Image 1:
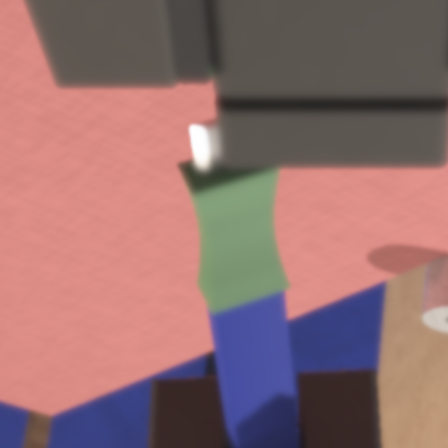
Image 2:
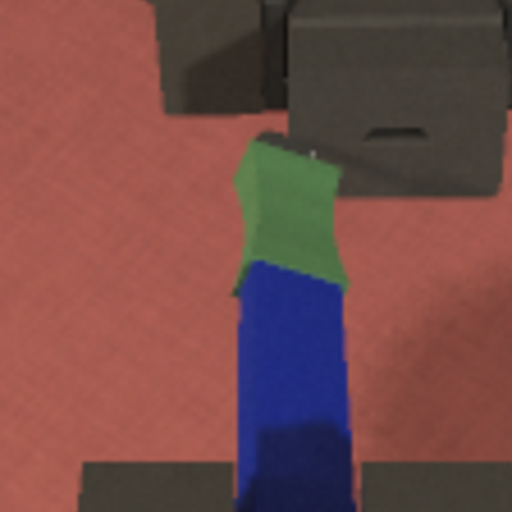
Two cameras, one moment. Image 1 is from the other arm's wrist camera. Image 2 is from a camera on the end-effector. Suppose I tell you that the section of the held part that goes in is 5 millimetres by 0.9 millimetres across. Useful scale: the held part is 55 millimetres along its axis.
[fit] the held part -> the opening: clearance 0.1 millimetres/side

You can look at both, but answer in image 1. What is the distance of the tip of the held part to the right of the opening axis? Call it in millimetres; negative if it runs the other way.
-9
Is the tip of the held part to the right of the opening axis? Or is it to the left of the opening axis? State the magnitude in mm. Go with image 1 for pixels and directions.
9 mm left
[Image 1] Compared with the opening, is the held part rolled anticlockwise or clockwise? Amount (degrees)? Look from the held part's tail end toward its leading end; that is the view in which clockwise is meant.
22° clockwise
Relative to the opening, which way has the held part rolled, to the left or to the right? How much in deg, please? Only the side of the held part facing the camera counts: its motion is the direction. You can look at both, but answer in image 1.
22° right
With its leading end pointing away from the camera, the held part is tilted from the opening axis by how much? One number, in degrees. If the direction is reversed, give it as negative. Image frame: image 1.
4
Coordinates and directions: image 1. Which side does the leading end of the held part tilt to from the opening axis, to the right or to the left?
Left
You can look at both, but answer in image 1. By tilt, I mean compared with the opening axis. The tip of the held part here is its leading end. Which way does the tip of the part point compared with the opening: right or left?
Left
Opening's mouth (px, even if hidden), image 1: (334, 107)
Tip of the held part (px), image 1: (222, 120)
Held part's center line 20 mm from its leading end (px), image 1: (244, 290)
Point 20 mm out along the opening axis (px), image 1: (334, 269)
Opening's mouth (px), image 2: (396, 135)
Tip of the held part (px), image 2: (286, 140)
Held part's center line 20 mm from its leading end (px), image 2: (290, 295)
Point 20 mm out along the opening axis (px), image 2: (404, 304)
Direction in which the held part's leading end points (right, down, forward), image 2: [0.00, -0.65, 0.76]
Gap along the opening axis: 1 mm
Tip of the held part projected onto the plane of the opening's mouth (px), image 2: (286, 132)
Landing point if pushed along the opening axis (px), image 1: (221, 111)
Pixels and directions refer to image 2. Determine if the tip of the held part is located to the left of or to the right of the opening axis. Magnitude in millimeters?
9 mm left
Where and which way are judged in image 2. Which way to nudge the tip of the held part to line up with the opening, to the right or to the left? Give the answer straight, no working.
Right
